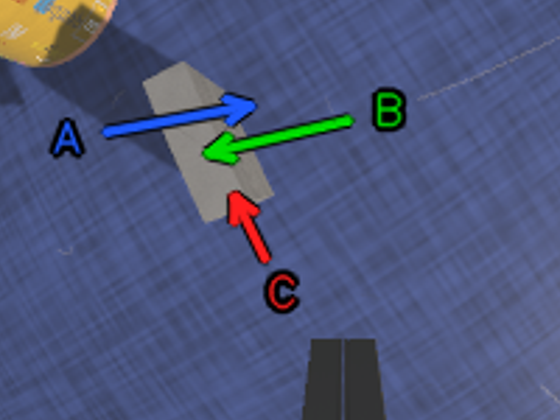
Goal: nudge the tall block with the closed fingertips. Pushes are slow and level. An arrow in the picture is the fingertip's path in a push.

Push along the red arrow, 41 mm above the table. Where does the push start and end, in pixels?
From [265, 258] to [234, 196]

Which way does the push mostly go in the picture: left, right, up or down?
up

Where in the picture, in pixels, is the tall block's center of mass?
[216, 146]

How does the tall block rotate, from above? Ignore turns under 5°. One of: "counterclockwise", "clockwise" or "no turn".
no turn
